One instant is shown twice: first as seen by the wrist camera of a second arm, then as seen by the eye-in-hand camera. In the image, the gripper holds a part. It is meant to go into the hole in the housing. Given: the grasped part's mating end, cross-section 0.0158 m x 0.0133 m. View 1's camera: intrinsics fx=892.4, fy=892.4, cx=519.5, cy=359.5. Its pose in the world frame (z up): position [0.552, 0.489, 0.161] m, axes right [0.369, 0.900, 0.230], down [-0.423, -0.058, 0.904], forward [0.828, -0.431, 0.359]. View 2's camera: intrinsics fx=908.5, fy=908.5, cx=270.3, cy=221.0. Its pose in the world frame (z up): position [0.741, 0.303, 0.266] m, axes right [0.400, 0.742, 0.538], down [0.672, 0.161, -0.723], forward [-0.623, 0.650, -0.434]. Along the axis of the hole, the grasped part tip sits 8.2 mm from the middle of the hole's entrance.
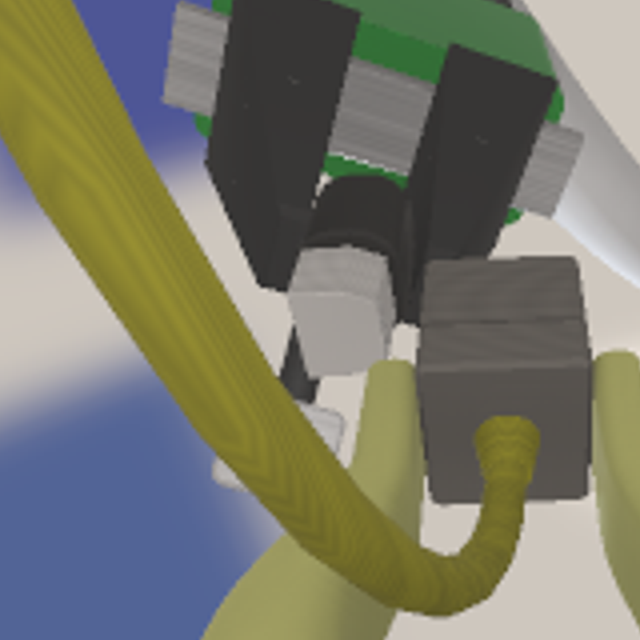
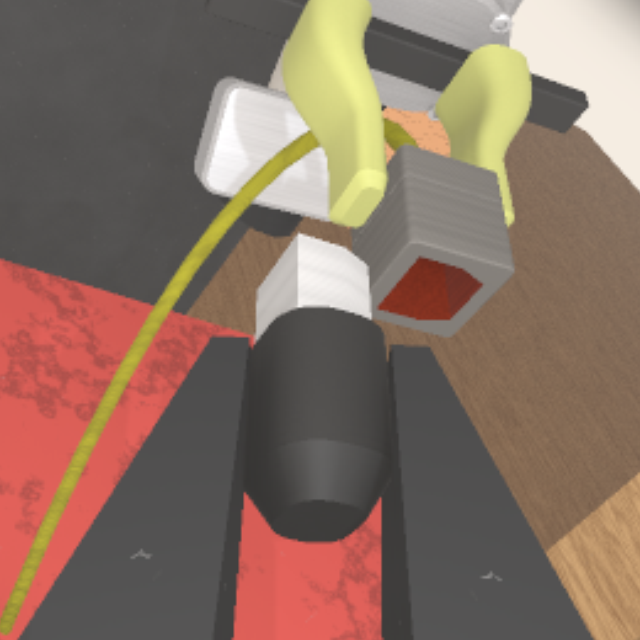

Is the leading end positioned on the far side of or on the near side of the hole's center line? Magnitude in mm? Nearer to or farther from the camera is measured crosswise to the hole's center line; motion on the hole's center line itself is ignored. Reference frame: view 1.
far side, 11.1 mm
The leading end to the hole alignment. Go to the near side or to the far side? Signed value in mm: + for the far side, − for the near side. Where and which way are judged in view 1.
-11.1
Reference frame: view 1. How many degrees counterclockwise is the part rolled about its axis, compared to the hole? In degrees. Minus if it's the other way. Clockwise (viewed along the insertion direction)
-2.4
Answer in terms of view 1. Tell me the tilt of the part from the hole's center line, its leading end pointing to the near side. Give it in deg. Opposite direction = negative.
0.8
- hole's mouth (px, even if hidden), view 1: (504, 326)
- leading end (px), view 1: (339, 335)
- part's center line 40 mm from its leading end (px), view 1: (369, 215)
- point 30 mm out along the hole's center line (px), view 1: (502, 223)
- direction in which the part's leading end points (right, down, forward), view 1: [0.02, 0.60, -0.80]
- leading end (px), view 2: (314, 272)
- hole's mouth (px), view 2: (432, 293)
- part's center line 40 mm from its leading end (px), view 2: (318, 511)
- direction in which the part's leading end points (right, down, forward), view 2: [0.02, -0.74, 0.67]
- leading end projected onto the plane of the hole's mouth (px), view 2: (314, 234)
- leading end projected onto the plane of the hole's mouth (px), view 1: (332, 368)
